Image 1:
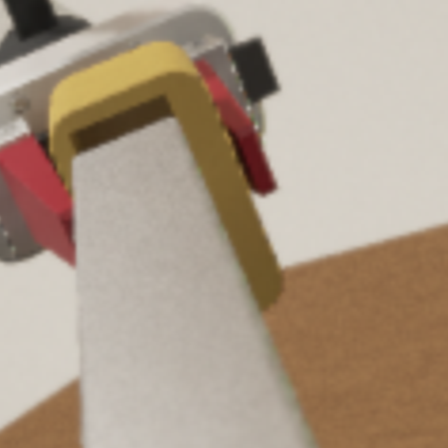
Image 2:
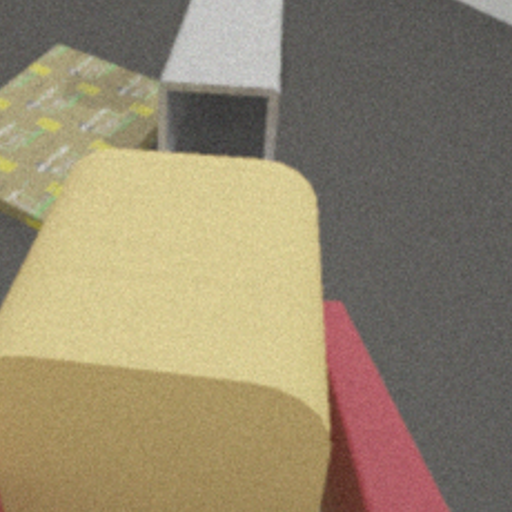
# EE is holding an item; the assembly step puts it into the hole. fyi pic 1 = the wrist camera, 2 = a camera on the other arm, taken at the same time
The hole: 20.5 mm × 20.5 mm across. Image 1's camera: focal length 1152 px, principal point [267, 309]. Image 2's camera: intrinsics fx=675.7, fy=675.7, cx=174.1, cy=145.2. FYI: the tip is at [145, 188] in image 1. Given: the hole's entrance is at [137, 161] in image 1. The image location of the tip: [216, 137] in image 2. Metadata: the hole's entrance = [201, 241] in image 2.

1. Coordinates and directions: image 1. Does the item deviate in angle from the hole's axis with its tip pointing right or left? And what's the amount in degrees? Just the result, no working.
0°
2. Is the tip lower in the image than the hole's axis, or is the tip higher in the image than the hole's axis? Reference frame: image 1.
higher
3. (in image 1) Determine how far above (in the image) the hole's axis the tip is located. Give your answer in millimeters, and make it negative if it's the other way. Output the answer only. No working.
2
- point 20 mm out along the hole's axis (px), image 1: [144, 188]
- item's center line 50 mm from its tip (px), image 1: [169, 287]
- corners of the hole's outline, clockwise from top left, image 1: [67, 134], [164, 93], [204, 186], [110, 226]
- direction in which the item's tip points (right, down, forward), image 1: [-0.16, -0.37, 0.92]
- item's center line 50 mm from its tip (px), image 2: [236, 31]
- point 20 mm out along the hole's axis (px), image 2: [215, 165]
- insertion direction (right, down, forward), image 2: [-0.15, 0.51, -0.85]
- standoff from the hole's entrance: 26 mm
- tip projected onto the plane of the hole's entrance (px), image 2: [198, 231]
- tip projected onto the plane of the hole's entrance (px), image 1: [136, 152]
